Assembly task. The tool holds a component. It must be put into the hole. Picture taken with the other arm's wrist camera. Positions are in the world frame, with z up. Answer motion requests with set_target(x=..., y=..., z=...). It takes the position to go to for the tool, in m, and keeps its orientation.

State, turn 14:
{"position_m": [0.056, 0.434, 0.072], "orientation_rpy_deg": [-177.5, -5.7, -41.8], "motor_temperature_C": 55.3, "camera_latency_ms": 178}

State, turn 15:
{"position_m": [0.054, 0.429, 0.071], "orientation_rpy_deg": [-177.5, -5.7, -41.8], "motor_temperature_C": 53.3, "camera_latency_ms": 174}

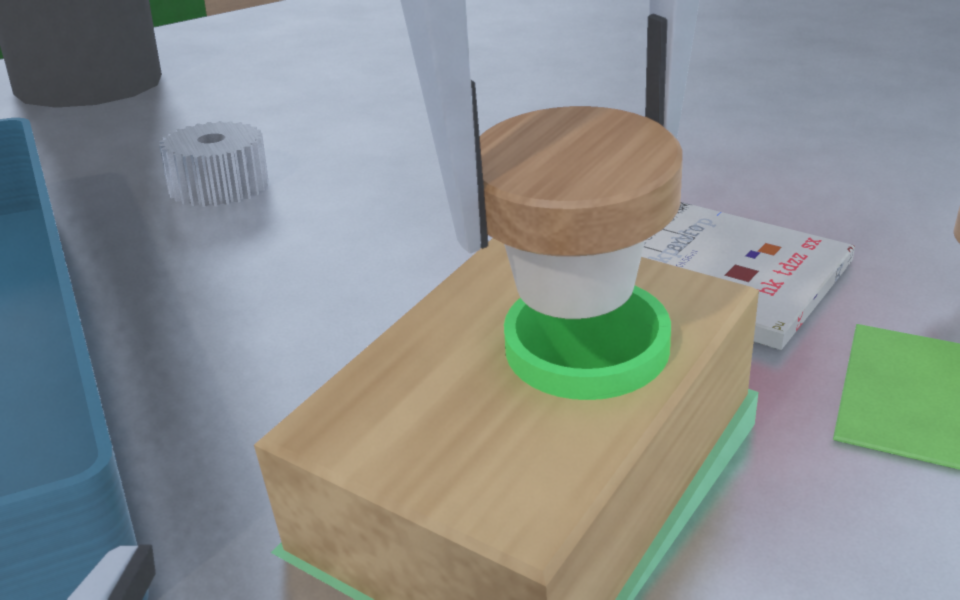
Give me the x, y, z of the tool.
[0.054, 0.429, 0.071]
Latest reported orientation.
[-177.5, -5.7, -41.8]
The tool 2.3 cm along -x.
set_target(x=0.031, y=0.429, z=0.071)
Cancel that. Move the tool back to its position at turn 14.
set_target(x=0.056, y=0.434, z=0.072)
